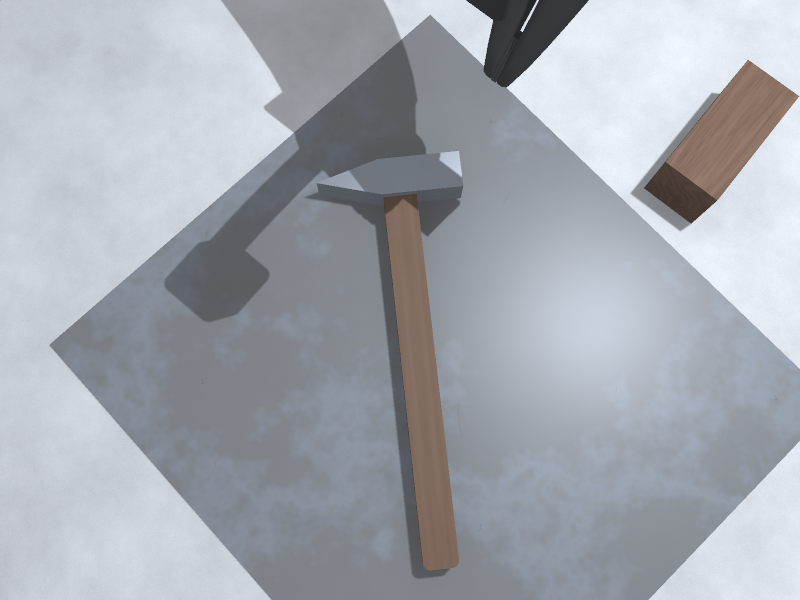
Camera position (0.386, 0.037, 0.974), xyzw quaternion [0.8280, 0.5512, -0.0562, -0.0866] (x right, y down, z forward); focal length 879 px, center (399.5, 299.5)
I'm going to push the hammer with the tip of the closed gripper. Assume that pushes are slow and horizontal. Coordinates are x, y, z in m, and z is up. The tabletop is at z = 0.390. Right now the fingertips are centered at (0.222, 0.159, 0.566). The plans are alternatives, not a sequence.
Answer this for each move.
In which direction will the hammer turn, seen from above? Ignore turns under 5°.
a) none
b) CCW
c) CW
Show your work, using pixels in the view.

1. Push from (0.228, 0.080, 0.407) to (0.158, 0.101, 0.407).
Center of mass: (405, 207)
Path: (366, 235) to (356, 133)
Looking along the push, its line passes 0.028 m left of the center of mass.
Pushing on the left turns it clockwise.
Answer: c

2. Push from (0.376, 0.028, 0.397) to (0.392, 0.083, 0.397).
Center of mass: (405, 207)
Path: (379, 473) to (467, 464)
Looking along the push, its line passes 0.175 m right of the center of mass.
Pushing on the right turns it counterclockwise.
Answer: b
